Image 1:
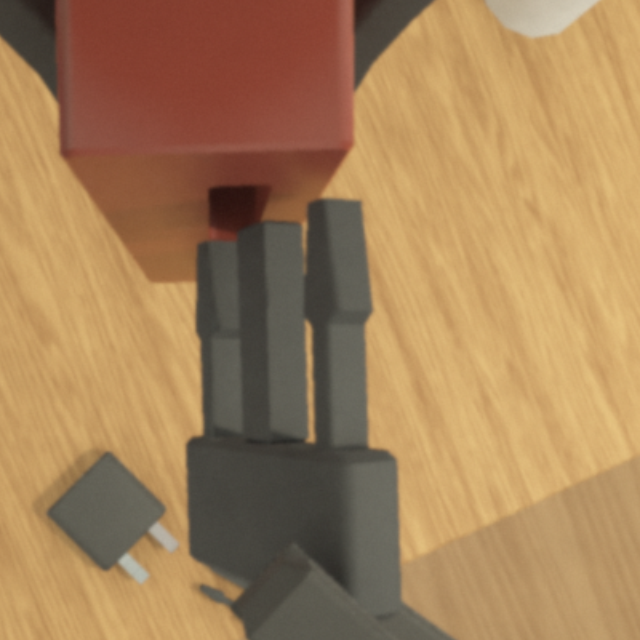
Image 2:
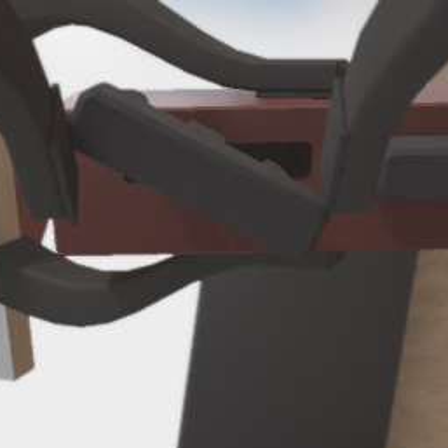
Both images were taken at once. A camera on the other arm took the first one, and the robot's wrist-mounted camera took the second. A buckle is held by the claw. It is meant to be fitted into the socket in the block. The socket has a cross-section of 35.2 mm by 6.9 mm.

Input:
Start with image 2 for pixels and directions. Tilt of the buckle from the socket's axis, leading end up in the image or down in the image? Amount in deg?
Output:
1° down

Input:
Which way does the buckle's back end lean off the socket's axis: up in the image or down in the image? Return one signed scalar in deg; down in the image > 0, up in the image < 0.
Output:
-1

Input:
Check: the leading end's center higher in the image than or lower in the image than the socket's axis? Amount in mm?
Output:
4 mm higher

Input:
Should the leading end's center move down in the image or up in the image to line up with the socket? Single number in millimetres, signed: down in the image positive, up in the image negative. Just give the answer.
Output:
+4

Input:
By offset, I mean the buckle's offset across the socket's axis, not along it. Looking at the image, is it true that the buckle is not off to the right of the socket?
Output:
Yes

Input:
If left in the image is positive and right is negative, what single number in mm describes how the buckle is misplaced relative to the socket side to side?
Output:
+3 mm

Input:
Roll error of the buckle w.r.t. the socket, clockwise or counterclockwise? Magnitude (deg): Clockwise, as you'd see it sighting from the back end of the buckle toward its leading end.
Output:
27° clockwise

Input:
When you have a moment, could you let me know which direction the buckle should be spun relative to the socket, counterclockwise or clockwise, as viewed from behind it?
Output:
Counterclockwise

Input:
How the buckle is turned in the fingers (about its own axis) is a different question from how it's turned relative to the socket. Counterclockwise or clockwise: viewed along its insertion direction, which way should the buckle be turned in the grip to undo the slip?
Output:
It should be turned counterclockwise in the grip.

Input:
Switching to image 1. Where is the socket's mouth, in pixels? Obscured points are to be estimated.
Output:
(235, 216)

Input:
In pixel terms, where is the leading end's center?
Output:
(268, 225)

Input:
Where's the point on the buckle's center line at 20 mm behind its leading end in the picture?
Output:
(273, 387)

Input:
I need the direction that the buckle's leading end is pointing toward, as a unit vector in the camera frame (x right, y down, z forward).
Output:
[-0.03, -1.00, -0.01]

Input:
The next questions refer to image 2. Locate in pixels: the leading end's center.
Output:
(201, 141)

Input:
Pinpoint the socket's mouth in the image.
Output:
(217, 162)

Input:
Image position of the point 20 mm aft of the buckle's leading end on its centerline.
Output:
(200, 156)

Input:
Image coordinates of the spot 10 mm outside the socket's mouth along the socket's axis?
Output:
(218, 171)

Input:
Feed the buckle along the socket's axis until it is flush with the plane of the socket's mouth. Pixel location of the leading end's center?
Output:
(201, 140)

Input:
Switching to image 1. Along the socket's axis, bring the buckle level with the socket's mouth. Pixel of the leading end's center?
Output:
(268, 210)

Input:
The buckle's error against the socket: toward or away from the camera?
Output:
Toward

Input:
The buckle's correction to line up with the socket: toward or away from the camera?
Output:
Away

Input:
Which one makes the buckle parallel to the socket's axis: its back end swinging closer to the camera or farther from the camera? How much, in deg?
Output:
1° farther
